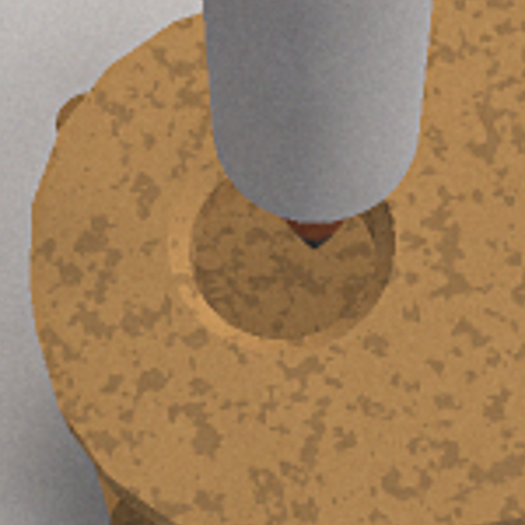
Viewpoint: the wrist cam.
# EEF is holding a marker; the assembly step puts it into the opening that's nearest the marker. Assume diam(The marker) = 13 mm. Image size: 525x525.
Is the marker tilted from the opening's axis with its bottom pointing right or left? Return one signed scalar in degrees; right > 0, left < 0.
-2

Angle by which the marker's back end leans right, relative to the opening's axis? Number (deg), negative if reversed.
2

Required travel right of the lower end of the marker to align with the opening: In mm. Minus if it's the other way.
-2.4

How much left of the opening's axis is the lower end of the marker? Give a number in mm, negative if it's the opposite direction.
-2.4

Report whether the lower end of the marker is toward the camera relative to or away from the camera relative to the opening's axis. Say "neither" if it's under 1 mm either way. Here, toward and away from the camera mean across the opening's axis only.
Toward

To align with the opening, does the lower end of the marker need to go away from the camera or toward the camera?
Away
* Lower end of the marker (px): x=314, y=239
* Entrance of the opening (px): x=281, y=242
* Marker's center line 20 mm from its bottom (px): x=315, y=139
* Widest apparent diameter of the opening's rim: 188 px
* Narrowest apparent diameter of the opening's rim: 180 px
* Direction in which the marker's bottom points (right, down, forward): [0.00, 0.44, 0.90]
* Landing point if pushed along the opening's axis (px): x=320, y=287
